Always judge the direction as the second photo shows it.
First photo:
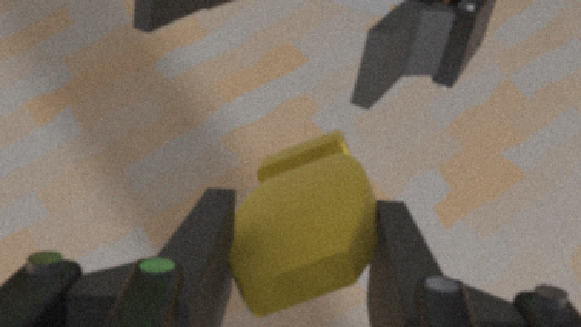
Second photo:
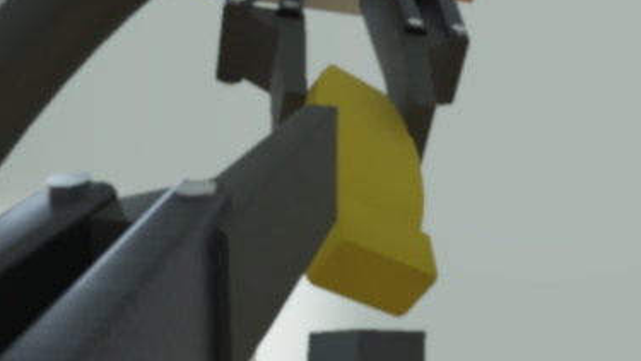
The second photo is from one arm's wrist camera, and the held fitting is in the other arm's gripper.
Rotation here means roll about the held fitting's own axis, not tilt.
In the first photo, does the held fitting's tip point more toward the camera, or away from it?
away
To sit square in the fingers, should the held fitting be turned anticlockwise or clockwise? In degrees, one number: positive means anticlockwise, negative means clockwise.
26
